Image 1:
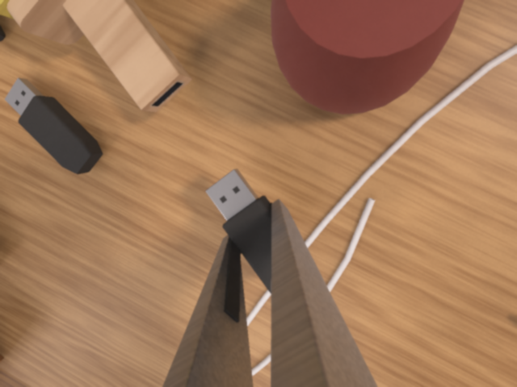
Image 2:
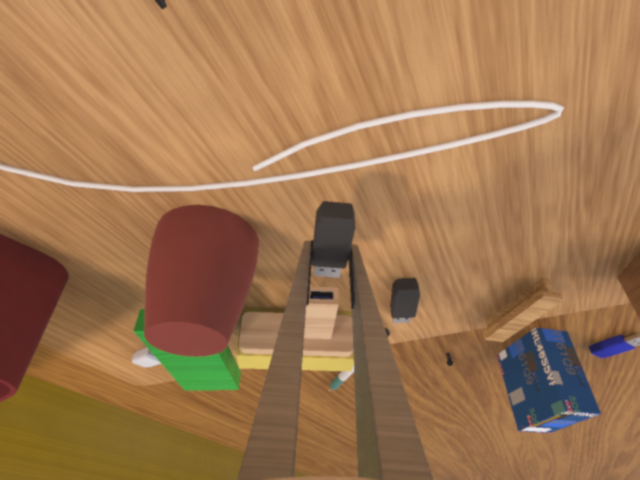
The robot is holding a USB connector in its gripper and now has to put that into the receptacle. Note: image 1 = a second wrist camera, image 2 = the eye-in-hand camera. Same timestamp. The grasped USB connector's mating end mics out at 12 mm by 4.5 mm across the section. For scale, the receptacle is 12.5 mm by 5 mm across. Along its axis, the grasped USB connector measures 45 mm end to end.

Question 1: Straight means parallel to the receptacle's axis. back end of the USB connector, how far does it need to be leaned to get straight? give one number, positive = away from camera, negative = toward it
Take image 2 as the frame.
+2°

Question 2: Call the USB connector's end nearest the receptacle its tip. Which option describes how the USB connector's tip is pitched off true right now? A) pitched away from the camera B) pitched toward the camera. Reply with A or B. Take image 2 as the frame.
A

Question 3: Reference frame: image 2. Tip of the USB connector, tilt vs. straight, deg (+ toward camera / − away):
-2°

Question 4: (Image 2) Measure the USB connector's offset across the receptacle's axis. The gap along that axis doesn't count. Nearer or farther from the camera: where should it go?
farther
